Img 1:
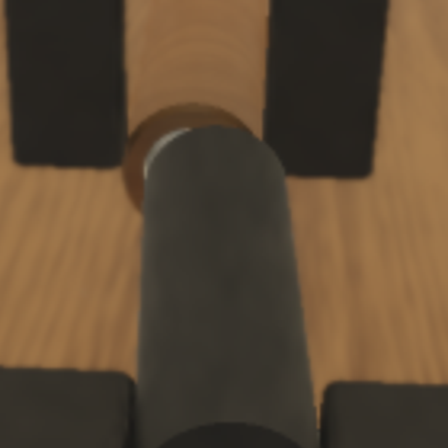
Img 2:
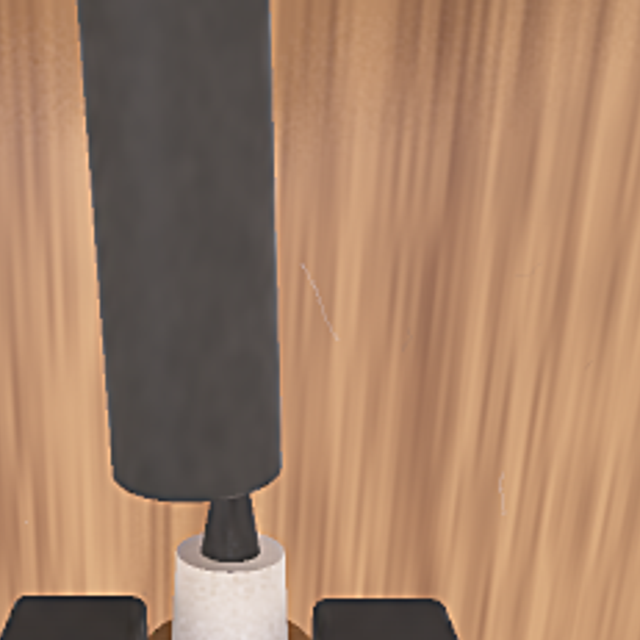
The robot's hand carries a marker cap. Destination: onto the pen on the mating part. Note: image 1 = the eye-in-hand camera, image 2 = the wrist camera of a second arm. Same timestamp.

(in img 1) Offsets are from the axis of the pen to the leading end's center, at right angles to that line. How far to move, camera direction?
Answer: 5.9 mm away from the camera.
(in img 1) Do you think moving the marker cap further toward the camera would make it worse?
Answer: Yes
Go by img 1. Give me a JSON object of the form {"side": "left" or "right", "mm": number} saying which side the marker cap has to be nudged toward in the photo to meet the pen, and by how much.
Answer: {"side": "left", "mm": 2.0}
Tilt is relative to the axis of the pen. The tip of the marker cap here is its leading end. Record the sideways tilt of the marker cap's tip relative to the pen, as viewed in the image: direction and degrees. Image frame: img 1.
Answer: Left, 3°
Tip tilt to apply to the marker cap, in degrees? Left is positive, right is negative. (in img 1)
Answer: -3°
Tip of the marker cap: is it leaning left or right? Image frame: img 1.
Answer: Left.
